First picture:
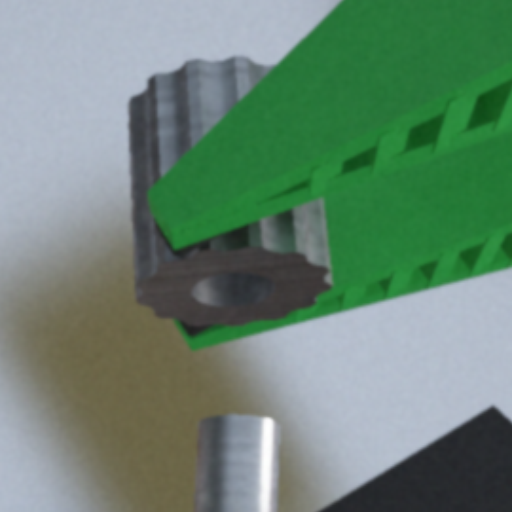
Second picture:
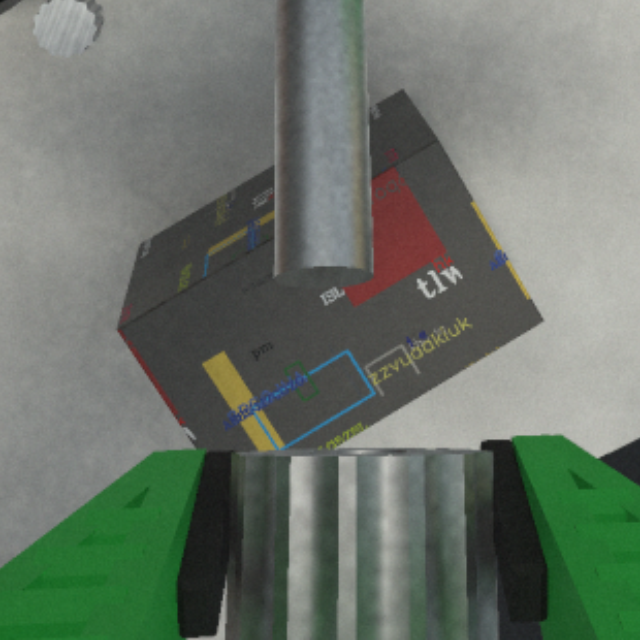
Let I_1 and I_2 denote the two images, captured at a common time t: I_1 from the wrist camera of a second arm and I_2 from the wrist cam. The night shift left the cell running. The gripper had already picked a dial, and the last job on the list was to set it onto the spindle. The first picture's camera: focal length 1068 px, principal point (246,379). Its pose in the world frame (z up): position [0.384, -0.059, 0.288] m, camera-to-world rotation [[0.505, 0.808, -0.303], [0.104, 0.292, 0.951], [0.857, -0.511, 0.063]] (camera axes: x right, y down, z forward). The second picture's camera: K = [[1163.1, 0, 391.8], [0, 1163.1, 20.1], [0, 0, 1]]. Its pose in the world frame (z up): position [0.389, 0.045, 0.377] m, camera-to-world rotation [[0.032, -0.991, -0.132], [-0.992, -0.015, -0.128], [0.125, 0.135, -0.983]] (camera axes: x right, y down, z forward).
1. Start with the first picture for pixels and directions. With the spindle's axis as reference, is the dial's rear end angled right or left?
Left

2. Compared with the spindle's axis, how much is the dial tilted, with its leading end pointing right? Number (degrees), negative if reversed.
6.2

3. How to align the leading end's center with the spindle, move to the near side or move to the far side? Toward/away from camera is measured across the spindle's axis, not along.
Far side

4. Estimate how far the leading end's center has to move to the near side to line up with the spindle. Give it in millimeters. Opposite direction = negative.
-2.5

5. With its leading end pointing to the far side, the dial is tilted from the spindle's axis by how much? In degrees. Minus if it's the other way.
-1.9

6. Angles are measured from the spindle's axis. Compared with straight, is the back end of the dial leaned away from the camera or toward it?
Away from the camera

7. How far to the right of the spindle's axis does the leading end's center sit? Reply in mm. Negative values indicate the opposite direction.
-1.0

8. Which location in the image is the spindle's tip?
(239,425)

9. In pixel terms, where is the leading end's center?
(233,290)

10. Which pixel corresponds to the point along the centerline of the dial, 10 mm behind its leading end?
(227,196)

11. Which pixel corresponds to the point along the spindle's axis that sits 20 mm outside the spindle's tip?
(247,230)

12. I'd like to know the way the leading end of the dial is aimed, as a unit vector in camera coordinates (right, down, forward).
[0.07, 0.95, -0.32]

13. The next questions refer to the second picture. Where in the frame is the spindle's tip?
(324,277)

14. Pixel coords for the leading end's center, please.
(362,451)

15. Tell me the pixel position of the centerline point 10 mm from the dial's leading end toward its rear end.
(362,603)

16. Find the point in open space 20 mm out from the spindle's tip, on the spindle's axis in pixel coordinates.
(328,566)

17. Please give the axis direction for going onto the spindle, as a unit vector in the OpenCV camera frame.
[-0.04, -0.91, 0.42]

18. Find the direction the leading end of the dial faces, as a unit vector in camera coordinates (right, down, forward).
[-0.01, -0.95, 0.32]

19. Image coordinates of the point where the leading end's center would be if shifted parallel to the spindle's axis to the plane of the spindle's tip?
(357,279)

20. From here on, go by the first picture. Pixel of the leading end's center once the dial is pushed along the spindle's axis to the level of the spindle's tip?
(228,417)
